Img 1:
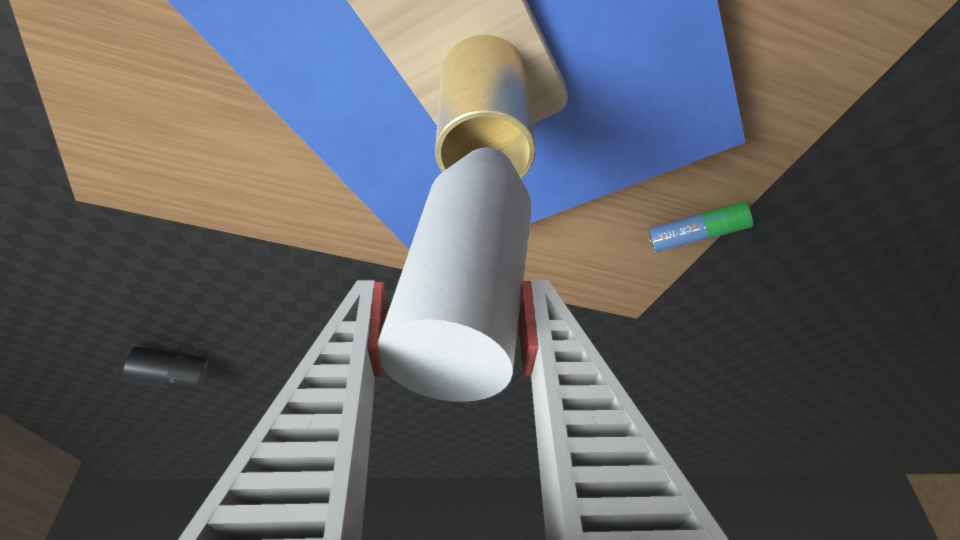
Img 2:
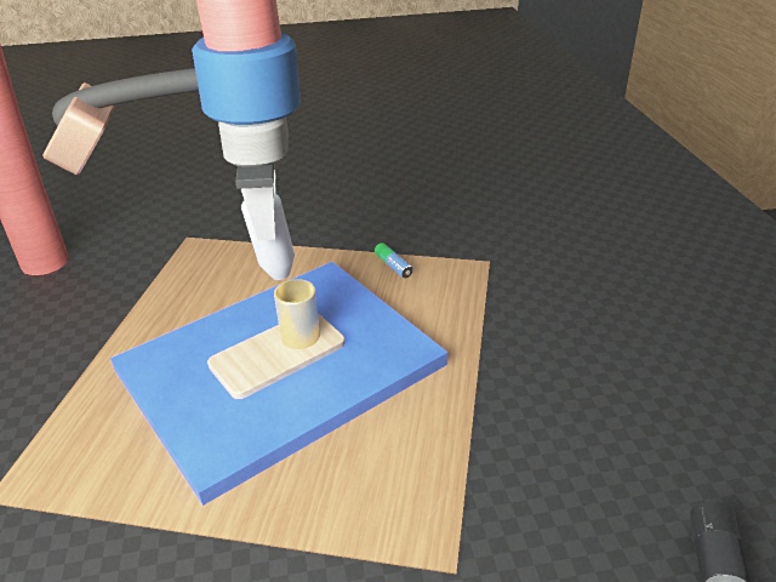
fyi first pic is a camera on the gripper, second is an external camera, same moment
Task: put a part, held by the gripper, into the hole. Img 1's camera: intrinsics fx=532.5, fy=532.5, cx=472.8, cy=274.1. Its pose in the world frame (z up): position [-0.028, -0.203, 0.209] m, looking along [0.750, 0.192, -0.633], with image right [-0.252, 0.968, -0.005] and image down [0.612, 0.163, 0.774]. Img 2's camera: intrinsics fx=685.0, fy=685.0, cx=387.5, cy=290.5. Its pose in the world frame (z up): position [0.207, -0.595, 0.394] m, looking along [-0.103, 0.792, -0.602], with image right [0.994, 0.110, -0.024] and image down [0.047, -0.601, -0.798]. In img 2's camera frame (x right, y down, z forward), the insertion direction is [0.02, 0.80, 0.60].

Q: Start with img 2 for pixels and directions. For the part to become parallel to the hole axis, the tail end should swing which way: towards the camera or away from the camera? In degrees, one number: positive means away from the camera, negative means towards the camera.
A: 8

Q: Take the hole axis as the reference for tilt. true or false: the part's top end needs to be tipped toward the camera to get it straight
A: false

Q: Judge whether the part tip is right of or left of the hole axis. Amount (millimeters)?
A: left, 8.7 mm

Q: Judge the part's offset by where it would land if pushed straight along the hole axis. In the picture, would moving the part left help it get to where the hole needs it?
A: No
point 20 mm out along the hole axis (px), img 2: (291, 270)
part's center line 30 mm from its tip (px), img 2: (272, 244)
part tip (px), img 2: (280, 273)
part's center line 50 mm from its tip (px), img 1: (459, 296)
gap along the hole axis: 18.2 mm
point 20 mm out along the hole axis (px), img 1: (485, 196)

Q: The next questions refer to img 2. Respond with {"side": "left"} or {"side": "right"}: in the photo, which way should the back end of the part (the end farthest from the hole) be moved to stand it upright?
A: {"side": "right"}

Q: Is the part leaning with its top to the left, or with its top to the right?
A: Top to the left
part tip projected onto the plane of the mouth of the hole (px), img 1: (487, 132)
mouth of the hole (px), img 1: (485, 154)
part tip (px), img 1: (488, 170)
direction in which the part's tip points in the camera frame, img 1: [0.15, -0.71, 0.69]
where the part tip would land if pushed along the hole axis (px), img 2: (283, 291)
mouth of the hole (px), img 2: (294, 291)

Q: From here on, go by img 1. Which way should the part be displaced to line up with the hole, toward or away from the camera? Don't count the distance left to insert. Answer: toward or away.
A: away

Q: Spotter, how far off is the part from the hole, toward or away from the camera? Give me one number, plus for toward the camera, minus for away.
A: +8.7 mm
